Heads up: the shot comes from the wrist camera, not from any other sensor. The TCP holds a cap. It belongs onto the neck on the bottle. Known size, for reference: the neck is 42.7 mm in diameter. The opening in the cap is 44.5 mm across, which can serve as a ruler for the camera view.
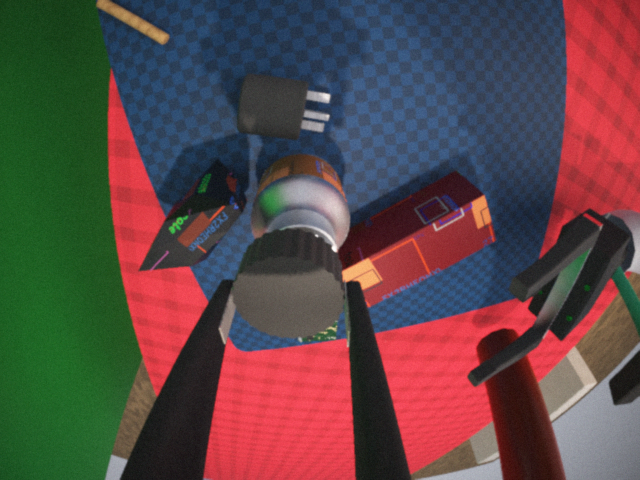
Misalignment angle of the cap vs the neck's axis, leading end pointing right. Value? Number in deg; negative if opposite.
3
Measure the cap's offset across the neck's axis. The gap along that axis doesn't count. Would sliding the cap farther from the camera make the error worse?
No
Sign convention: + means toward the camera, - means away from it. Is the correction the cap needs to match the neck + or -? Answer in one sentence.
The correction is -.
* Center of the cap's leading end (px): (291, 272)
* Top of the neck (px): (300, 258)
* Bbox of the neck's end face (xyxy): [264, 227, 336, 285]
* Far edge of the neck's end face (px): (299, 285)
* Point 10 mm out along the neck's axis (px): (300, 269)
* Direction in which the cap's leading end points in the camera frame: [0.00, -0.54, 0.84]
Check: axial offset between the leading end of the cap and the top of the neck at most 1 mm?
No
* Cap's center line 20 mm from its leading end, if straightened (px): (290, 300)
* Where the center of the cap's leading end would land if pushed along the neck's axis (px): (292, 245)
